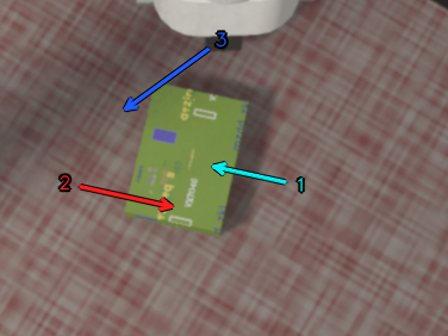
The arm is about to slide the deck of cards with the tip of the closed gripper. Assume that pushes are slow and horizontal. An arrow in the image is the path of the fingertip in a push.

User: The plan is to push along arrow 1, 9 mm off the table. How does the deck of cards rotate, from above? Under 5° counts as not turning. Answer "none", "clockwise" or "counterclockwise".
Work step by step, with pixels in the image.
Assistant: The push goes from (284, 182) to (214, 166).
In the image, it goes mostly left.
The center of mass is at (187, 159).
The push's line passes through the center of mass.
Pushing left, through the center of mass, slides it with almost no turn.
Answer: none
